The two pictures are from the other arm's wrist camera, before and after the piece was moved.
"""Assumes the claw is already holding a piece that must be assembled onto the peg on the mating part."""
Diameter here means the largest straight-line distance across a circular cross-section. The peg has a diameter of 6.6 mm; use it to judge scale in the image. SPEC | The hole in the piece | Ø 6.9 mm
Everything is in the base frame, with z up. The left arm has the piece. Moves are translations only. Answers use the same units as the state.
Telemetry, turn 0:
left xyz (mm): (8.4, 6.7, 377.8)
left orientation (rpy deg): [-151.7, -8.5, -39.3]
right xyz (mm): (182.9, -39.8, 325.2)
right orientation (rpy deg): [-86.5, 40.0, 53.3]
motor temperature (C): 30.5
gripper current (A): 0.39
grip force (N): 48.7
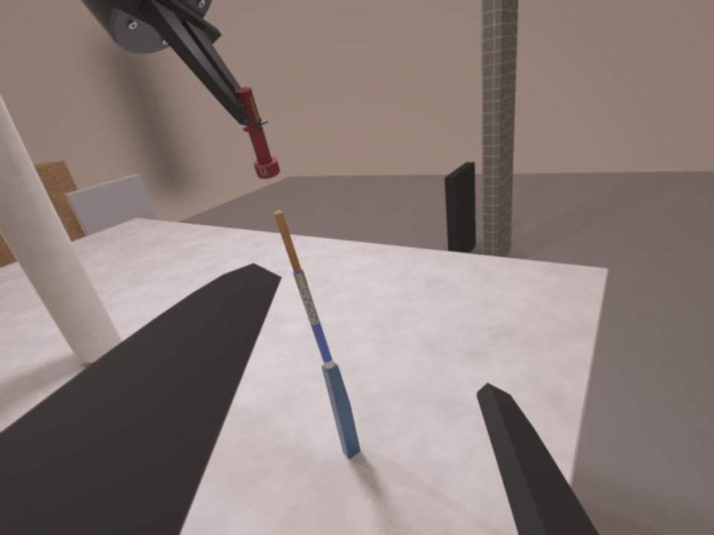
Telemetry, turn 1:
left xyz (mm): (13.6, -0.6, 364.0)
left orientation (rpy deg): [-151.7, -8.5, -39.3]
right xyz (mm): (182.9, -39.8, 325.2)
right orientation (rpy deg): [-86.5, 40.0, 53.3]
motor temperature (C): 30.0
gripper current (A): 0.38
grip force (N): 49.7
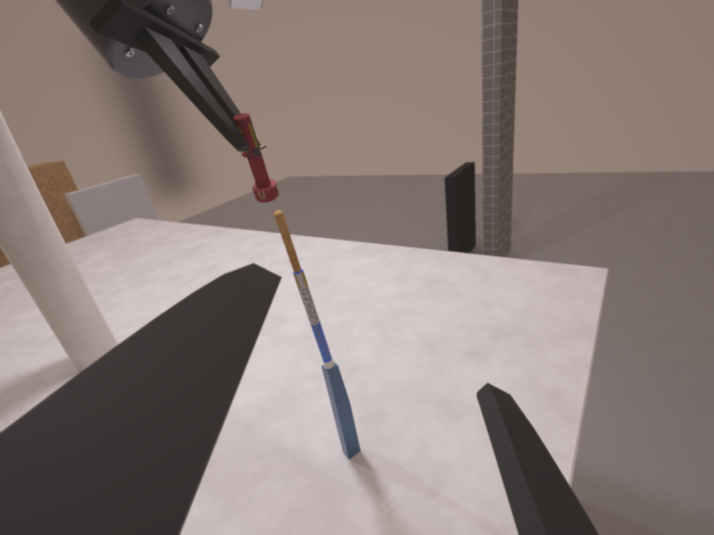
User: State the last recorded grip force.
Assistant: 49.7 N

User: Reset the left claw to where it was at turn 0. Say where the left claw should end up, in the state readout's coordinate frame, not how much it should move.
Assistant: (8.4, 6.7, 377.8)

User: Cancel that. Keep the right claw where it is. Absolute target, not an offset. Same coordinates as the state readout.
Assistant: (182.9, -39.8, 325.2)
